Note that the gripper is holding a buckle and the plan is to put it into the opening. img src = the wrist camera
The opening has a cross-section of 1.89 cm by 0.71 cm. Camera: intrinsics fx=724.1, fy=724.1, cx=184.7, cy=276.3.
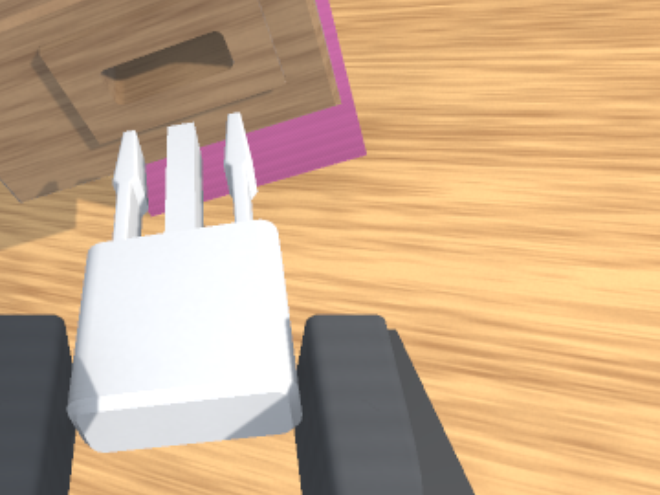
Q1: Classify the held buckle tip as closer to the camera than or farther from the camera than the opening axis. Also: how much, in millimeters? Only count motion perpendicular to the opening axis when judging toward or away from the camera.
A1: 2 mm farther
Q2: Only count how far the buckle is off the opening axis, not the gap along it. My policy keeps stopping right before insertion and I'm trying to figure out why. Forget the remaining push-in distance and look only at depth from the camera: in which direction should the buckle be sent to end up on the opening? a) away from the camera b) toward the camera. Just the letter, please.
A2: b
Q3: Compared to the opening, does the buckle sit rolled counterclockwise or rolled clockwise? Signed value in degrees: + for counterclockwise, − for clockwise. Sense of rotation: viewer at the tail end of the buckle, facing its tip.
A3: -10
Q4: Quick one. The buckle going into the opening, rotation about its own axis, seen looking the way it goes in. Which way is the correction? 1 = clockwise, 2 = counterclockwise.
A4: 2
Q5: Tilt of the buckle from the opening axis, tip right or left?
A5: right
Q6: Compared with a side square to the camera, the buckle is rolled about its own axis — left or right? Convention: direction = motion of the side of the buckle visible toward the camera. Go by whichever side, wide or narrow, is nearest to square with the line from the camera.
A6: left
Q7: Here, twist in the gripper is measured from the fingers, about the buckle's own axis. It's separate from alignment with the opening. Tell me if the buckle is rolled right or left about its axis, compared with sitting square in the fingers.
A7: left
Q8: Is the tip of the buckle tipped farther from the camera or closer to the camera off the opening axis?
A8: farther
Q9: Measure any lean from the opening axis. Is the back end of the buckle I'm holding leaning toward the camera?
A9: Yes.
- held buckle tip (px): (185, 140)
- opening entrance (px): (166, 69)
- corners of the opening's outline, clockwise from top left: (96, 72), (220, 28), (236, 67), (117, 107)
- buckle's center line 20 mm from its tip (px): (185, 241)
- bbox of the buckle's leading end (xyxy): [122, 112, 246, 167]
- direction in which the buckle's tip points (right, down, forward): [0.00, -0.72, 0.69]
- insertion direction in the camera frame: [-0.05, -0.82, 0.57]
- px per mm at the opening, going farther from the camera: 5.6
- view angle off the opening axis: 39°
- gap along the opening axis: 12 mm
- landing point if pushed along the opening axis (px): (181, 81)
